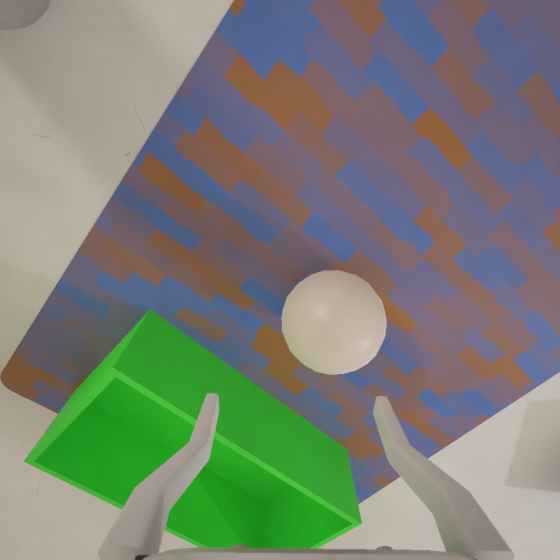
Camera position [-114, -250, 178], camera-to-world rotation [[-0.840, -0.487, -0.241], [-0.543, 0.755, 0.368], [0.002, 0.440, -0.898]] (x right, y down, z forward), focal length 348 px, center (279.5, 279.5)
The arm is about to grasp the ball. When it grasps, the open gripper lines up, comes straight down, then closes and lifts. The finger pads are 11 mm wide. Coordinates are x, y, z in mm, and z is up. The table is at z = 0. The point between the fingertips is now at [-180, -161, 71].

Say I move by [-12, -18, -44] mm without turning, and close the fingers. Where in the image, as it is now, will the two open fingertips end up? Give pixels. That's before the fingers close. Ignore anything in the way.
[269, 326] and [393, 329]

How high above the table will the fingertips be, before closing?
26 mm

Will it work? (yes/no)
yes

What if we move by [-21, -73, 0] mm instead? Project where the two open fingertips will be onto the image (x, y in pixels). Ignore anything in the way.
[370, 298] and [552, 302]

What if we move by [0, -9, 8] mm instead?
[226, 404] and [394, 407]
